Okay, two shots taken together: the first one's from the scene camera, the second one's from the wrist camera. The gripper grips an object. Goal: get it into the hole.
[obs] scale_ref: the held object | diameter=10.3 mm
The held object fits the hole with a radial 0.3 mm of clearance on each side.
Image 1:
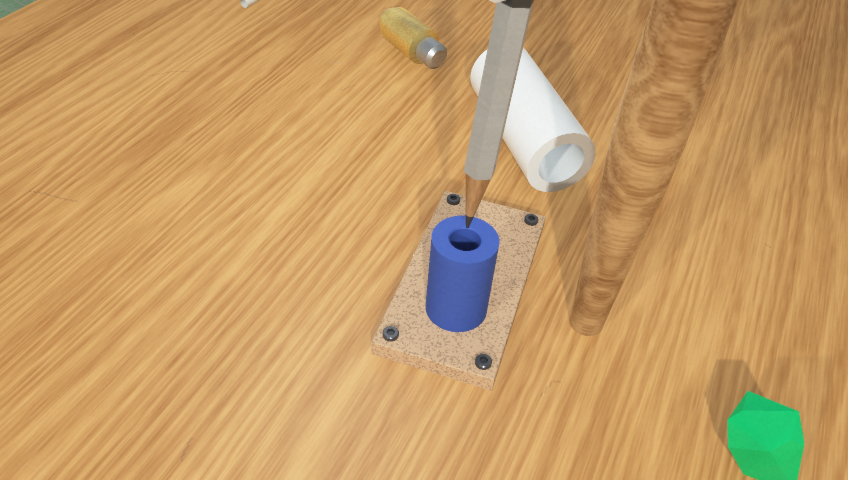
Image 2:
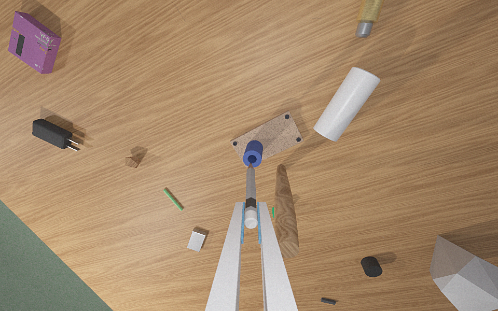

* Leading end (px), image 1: [467, 227]
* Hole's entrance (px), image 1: [465, 238]
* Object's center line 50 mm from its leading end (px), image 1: [495, 94]
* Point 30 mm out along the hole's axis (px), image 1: [474, 170]
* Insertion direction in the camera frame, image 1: [-0.06, 0.70, 0.71]
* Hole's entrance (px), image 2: [252, 159]
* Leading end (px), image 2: [250, 162]
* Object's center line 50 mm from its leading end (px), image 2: [250, 184]
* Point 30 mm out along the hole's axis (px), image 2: [249, 170]
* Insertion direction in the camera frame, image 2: [0.11, -0.41, 0.91]
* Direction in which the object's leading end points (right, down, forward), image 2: [0.01, -0.40, 0.92]
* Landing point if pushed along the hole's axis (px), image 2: [251, 160]
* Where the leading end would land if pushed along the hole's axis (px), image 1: [465, 242]

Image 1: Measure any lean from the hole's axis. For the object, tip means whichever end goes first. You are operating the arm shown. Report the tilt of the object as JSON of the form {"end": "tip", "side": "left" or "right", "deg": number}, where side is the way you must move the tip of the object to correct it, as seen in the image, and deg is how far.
{"end": "tip", "side": "right", "deg": 3}

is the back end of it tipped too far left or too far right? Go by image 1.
right

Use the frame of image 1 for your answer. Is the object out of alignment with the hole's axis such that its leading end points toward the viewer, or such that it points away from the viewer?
Toward

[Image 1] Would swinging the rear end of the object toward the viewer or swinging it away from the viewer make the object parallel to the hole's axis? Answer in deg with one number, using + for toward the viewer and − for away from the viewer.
5

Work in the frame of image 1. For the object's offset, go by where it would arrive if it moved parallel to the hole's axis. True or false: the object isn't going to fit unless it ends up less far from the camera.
False
